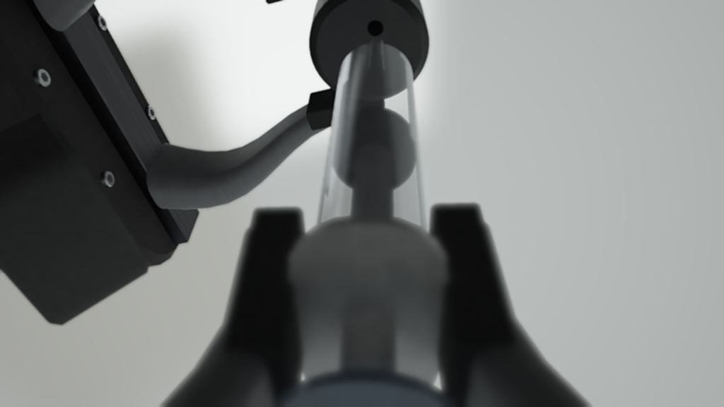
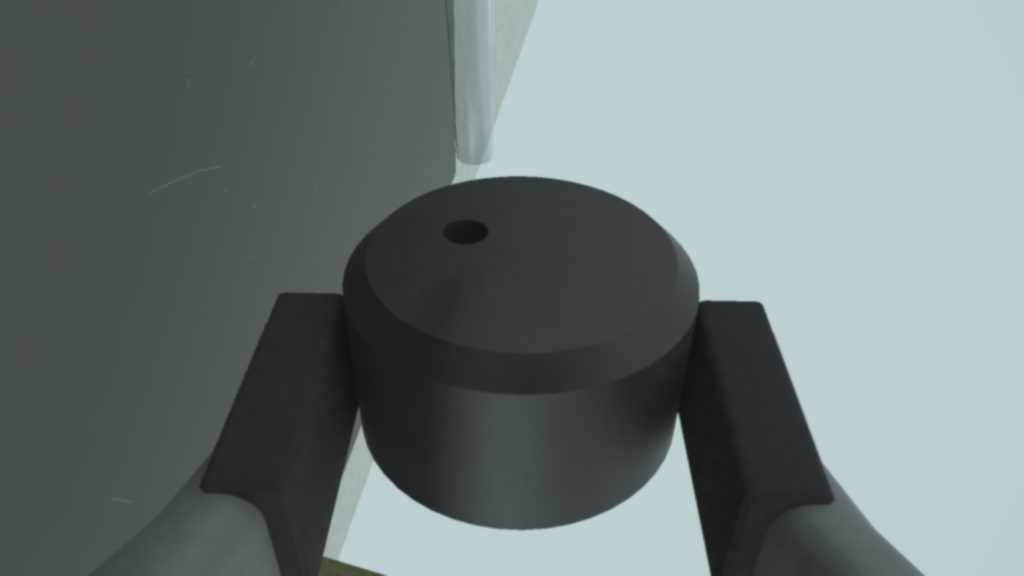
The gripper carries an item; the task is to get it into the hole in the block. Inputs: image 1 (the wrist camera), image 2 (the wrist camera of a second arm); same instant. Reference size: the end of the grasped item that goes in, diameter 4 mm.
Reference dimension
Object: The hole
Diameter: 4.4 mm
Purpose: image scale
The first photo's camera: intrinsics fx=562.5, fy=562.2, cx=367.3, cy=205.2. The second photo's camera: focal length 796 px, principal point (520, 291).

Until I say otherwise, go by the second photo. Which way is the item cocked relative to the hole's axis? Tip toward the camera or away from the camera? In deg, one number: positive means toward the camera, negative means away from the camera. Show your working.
Tip at (474, 156)
10 mm back along its center line: (471, 48)
If it were straight, that would be at (472, 47)
The difference has a component of 1.1 px toward the camera
At about 4.3 px/mm, that's 1.1 / 4.3 = 0.3 mm
Its rear end leans asin(0.3 / 10) = 2° that way, so its tip points away from the camera
Final answer: -2
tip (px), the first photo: (376, 43)
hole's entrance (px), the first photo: (375, 28)
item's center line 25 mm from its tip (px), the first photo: (375, 85)
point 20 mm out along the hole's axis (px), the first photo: (376, 58)
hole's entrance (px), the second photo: (465, 231)
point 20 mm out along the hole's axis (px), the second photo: (460, 24)
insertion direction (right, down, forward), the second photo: [-0.02, 0.80, 0.60]
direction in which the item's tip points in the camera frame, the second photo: [0.00, 0.78, 0.62]
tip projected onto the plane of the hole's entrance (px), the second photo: (476, 231)
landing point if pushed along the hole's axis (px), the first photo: (376, 31)
